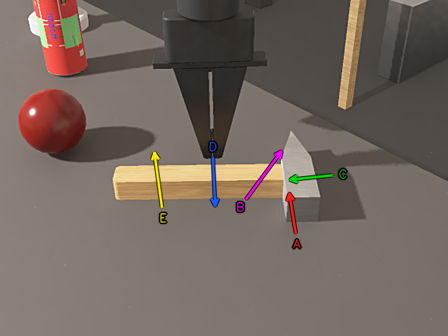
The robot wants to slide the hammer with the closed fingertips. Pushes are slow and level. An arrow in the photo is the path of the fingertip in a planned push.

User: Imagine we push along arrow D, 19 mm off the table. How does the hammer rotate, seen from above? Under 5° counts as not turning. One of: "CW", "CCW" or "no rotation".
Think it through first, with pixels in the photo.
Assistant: The push goes from [212, 157] to [215, 205].
In the photo, it goes mostly down.
The center of mass is at [288, 180]. Projected to the push's height, it's at [289, 176].
The push's line passes left of the center of mass.
Pushing down, left of the center of mass, turns it counterclockwise.
Answer: CCW
